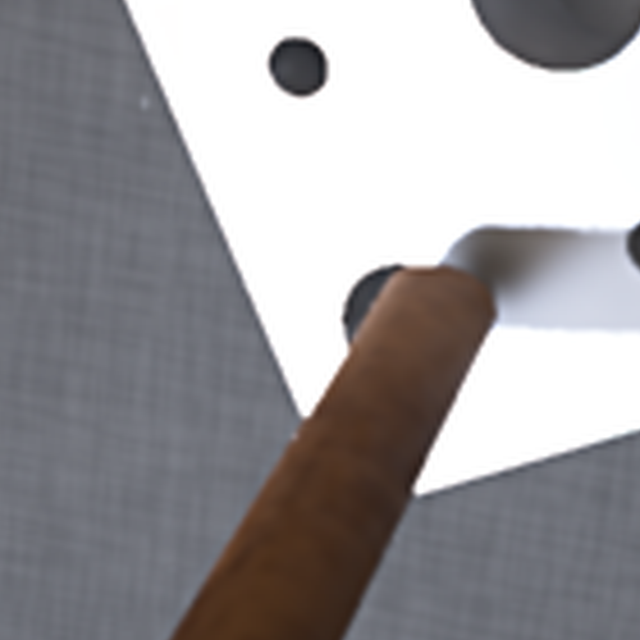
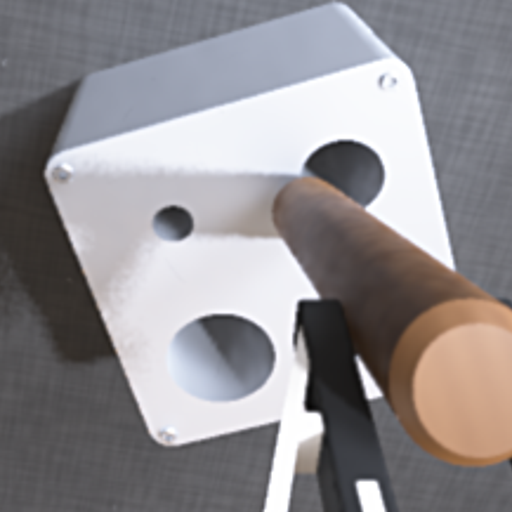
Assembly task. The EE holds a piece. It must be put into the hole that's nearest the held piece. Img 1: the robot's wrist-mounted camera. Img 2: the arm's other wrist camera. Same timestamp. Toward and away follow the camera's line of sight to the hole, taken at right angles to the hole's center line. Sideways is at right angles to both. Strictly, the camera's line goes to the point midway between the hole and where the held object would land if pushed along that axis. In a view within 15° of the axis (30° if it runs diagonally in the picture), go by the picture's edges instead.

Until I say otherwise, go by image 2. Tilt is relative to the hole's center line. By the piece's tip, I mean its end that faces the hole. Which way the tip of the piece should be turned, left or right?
It should be turned to the right.
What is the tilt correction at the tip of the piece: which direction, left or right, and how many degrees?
Right, 7.6°
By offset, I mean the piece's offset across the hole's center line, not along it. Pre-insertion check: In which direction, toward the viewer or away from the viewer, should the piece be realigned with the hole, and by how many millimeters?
Toward the viewer, 2 mm
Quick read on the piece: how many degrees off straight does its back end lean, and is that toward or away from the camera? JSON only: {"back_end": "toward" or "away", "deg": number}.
{"back_end": "toward", "deg": 18.9}
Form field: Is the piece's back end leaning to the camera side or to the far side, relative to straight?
The back end leans 18.9° to the camera side.
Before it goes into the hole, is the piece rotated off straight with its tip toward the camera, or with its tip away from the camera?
It's rotated with its tip away from the camera.
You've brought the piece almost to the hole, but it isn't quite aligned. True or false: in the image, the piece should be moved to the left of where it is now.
False
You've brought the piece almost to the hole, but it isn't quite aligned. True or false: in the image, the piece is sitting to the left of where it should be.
True
